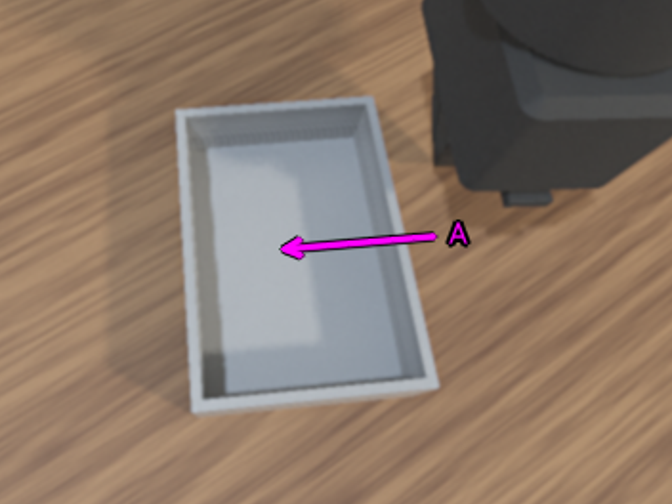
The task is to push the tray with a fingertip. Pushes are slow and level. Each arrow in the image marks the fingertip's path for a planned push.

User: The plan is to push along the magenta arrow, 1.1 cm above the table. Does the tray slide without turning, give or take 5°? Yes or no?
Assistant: Yes

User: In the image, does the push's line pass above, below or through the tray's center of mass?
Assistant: Through it

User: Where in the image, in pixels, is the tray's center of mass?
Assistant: (288, 251)

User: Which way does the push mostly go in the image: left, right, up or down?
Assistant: left

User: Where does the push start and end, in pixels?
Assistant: From (433, 236) to (284, 249)
